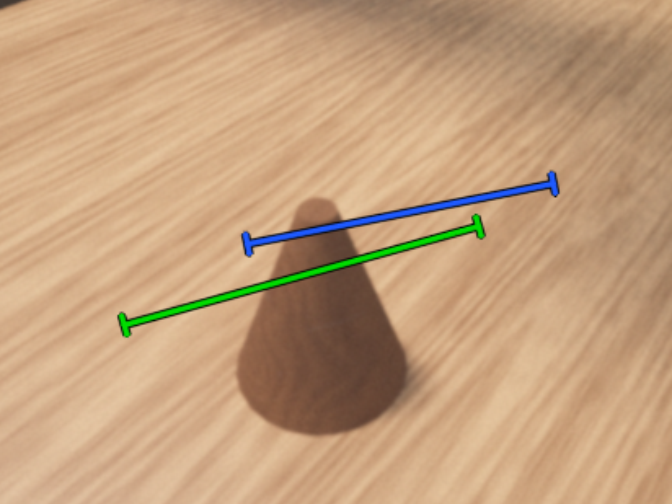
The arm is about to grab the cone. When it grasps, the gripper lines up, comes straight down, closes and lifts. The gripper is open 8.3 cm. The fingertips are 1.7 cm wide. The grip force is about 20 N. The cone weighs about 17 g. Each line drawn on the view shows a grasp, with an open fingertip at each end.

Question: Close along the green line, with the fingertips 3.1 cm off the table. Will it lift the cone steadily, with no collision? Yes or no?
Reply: Yes
